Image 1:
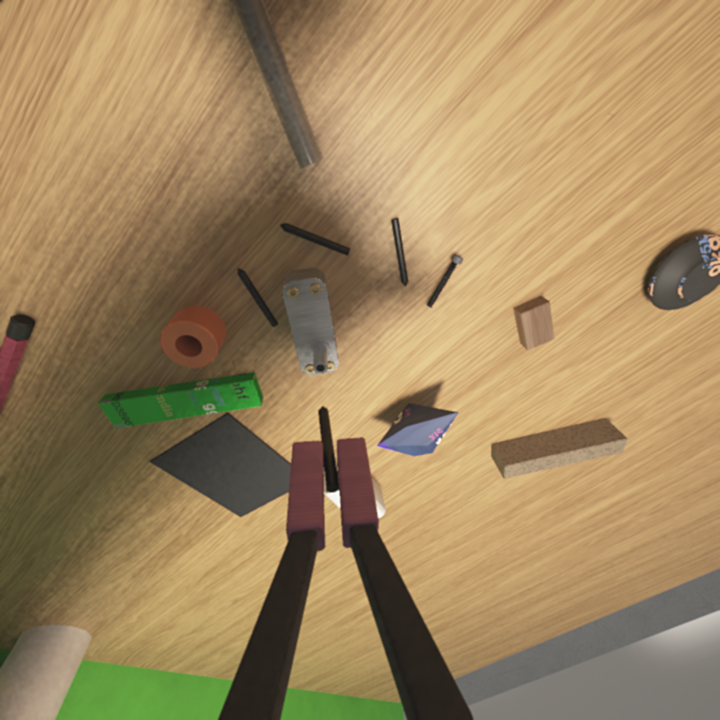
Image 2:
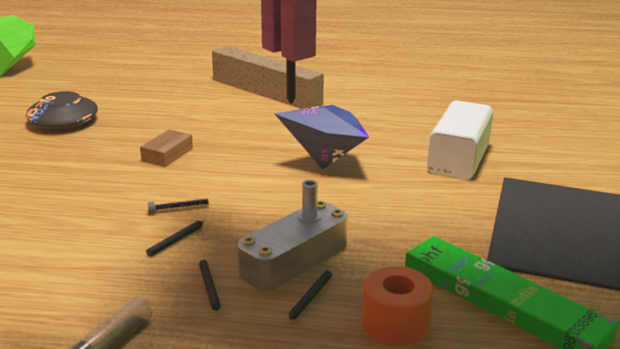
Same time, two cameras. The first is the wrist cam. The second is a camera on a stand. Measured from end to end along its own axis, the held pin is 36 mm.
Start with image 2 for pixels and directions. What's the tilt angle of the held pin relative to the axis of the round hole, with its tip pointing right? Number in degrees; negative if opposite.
0
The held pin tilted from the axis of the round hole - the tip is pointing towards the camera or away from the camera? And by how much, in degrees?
4° towards
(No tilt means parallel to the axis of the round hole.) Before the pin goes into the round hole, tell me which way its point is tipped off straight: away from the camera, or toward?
Toward
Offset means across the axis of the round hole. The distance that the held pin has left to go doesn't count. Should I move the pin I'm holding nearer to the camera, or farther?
I should move it farther.
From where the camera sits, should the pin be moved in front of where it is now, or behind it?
behind
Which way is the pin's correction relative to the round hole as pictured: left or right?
Right
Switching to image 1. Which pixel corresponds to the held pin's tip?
x=322, y=406
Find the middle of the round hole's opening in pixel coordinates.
x=320, y=368
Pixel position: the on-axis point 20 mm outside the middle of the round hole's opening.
x=321, y=392
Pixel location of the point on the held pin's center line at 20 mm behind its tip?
x=327, y=447
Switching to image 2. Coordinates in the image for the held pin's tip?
x=291, y=103
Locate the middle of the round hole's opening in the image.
x=309, y=183
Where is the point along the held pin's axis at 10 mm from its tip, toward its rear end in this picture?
x=291, y=81
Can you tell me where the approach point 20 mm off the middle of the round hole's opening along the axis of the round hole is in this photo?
x=310, y=144
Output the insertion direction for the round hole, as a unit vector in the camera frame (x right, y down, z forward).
[-0.01, 0.89, 0.46]
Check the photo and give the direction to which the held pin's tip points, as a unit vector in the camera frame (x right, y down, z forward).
[0.00, 0.92, 0.39]
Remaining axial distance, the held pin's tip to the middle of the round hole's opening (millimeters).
42 mm
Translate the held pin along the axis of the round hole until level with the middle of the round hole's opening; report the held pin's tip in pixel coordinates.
x=291, y=189
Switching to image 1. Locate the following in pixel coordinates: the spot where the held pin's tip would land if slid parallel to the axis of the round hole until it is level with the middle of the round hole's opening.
x=321, y=351
